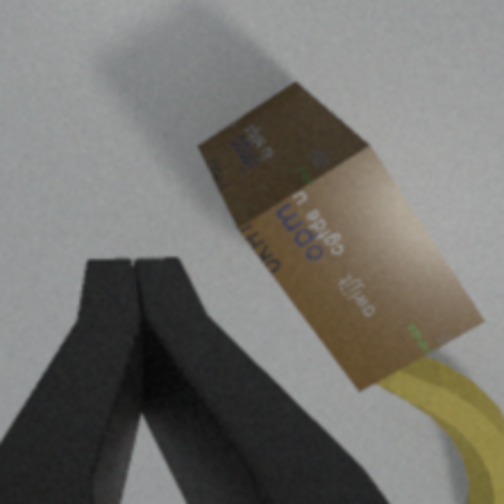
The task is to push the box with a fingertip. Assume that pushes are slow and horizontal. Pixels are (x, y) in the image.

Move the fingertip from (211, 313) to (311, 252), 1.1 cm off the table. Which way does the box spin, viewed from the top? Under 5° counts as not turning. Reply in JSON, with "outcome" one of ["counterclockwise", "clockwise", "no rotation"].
{"outcome": "counterclockwise"}

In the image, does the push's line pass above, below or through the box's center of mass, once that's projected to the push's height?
Below it

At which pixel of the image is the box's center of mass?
(324, 223)

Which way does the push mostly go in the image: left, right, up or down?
right
